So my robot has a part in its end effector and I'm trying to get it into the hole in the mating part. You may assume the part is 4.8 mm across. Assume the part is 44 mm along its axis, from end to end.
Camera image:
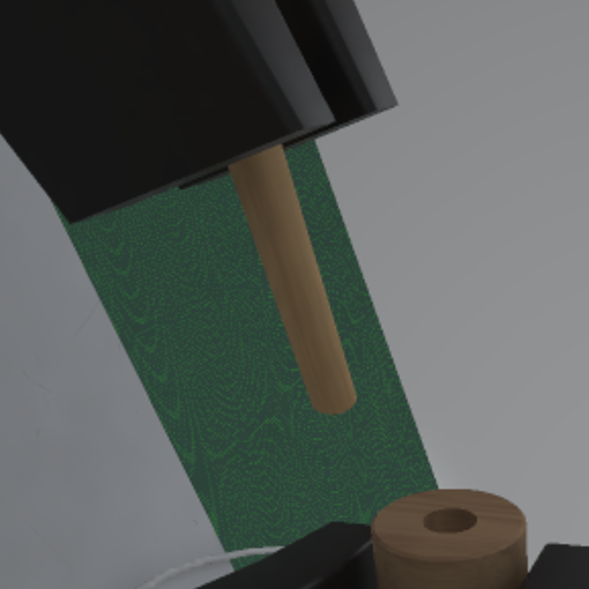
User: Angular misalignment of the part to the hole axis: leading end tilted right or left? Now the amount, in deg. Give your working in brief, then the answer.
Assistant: Leading end at (335, 403)
20 mm back along its center line: (284, 245)
If it were straight, that would be at (309, 218)
The difference has a component of 24.7 px left
At about 10.97 px/mm, that's 24.7 / 10.97 = 2.3 mm
Its back end leans asin(2.3 / 20) = 7° that way, so its leading end points right
Answer: 7° right
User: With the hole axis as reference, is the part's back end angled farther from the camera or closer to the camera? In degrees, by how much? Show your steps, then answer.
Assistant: If it were straight, the part would be seen about 69° from end-on
It's seen about 50° from end-on
Its back end leans 69 - 50 = 19° closer to the camera, so its leading end points farther from the camera
Answer: 19° closer
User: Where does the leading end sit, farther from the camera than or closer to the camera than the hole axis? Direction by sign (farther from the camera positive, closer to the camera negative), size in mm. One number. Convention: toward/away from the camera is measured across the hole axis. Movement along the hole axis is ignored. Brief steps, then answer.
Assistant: Leading end at (335, 403), hole at (449, 520)
Gap along the axis ≈ 14.0 mm
Pushed straight in, it lands at (350, 511)
Its miss has a component of 16.1 px farther from the camera
Scale that way ≈ 3.82 px/mm
Offset = 16.1 / 3.82 = 4.2 mm
Answer: +4.2
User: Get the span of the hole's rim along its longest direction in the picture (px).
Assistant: 55
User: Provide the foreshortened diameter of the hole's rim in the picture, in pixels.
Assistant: 25
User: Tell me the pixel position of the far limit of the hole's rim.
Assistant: (447, 508)
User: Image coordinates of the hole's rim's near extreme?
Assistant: (452, 533)
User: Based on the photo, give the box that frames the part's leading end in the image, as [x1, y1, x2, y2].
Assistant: [317, 392, 352, 414]
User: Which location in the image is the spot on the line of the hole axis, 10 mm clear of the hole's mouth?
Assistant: (444, 445)
